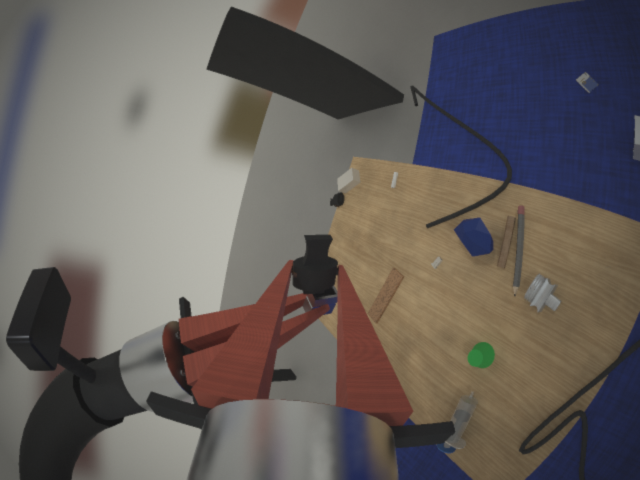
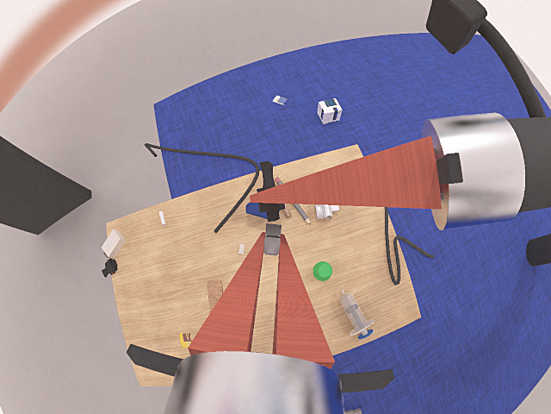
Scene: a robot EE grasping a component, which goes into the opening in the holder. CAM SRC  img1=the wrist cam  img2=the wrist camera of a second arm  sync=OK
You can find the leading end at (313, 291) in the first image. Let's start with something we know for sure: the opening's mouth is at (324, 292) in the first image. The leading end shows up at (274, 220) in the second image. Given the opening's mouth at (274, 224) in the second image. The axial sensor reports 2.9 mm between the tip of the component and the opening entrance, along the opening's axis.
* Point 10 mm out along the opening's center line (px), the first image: (328, 283)
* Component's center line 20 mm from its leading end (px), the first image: (315, 268)
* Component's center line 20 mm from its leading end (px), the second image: (270, 194)
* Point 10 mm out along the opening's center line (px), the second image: (275, 211)
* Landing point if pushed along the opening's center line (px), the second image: (273, 224)
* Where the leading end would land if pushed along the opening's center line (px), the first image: (312, 293)

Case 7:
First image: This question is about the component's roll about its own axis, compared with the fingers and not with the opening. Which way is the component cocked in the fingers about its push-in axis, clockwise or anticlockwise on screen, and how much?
anticlockwise, 16°

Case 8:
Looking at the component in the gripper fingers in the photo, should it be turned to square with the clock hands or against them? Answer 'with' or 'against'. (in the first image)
with

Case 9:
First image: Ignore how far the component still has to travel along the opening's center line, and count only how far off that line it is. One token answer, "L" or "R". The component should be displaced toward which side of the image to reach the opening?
R

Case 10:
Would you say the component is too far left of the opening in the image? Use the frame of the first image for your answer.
Yes

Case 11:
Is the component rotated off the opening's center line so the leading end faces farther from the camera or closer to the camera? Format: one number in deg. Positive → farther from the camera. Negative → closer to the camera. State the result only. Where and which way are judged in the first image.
-7

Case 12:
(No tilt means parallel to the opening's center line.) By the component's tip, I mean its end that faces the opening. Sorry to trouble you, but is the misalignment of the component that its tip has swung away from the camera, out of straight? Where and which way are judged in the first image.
No

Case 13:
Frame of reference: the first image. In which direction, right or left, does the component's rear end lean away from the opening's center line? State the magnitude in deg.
13° left

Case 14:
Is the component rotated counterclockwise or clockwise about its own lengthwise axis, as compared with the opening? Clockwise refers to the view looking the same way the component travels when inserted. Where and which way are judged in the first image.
Clockwise

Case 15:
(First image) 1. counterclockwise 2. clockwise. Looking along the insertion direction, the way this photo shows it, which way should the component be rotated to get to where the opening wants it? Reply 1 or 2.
1

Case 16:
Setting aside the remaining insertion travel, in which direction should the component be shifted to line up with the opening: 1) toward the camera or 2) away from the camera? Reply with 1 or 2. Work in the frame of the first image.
2

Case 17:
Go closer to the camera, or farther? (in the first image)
Farther.
